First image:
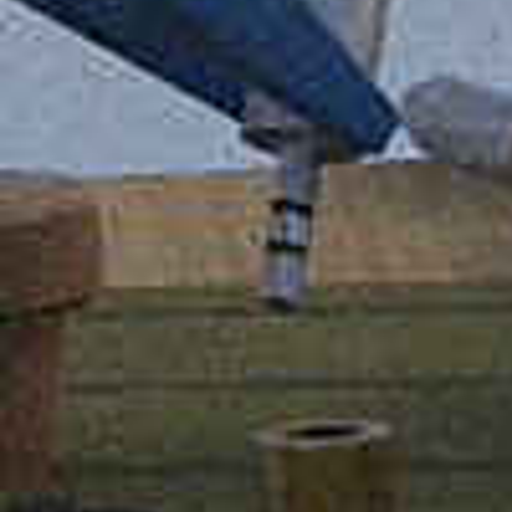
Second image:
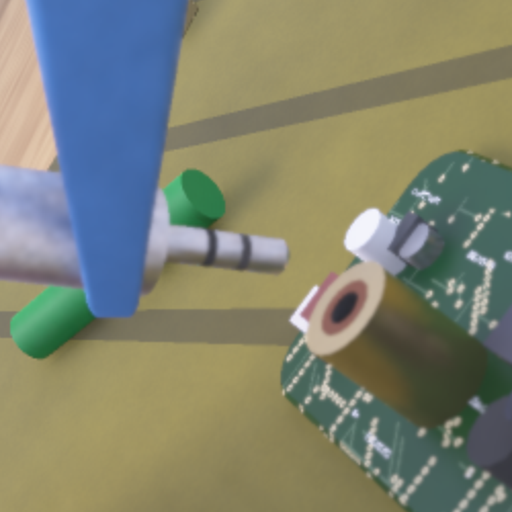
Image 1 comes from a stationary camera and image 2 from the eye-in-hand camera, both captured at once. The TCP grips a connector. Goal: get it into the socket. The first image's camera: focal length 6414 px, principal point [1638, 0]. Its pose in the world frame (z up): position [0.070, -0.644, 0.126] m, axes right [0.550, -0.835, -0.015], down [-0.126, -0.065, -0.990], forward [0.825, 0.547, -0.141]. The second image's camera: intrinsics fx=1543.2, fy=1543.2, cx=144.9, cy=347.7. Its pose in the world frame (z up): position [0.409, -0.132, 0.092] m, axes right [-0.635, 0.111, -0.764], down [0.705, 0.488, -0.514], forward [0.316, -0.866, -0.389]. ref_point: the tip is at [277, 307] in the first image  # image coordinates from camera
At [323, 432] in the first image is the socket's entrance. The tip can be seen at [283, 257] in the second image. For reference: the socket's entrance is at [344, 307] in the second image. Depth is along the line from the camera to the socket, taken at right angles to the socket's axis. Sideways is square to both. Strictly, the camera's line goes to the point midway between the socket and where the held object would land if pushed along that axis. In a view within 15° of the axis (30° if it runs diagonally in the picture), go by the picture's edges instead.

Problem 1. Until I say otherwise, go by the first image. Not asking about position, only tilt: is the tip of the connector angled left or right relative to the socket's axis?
Left
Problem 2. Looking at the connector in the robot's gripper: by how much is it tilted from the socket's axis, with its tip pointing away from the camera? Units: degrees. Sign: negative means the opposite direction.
-24
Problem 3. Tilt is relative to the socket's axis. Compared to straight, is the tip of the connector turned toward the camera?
Yes
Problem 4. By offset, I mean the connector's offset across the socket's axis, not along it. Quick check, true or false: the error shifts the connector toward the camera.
False
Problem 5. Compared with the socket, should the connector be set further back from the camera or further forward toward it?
Further forward
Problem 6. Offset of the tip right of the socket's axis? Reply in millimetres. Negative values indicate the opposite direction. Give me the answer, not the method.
-3.2
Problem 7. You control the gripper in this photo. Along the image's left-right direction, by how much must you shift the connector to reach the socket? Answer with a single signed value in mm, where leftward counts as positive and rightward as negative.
-3.2 mm
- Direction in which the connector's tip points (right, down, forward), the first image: [-0.09, 0.95, -0.30]
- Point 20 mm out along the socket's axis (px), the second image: [195, 198]
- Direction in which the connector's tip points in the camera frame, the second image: [0.93, 0.09, 0.35]
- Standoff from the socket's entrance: 10.4 mm
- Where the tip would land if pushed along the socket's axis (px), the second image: [360, 314]
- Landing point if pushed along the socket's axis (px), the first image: [283, 431]
